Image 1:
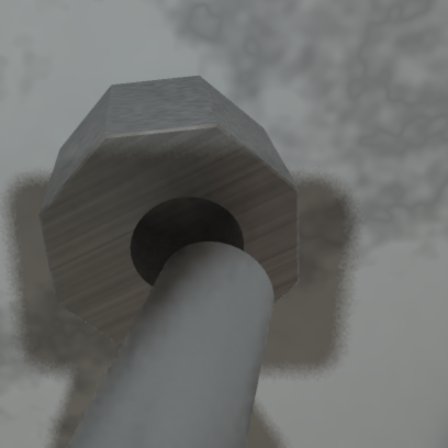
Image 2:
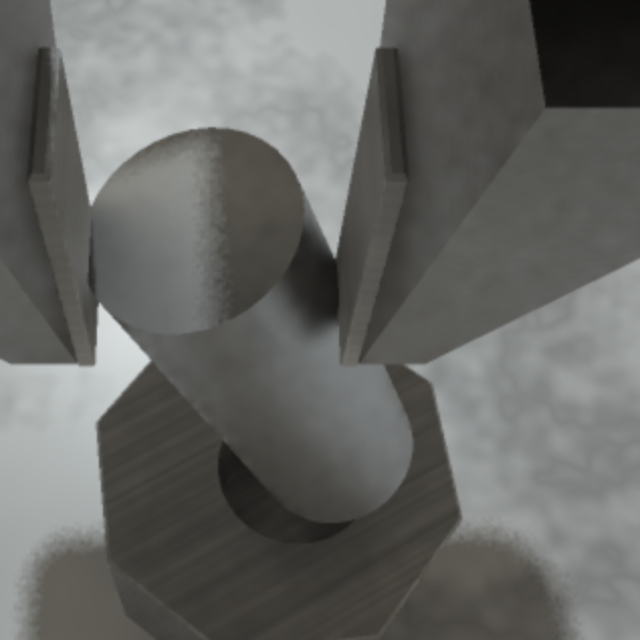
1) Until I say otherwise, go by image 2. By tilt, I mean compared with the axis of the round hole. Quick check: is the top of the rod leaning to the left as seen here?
Yes.
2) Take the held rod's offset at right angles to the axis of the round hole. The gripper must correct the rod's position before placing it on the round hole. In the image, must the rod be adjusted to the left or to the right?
To the left
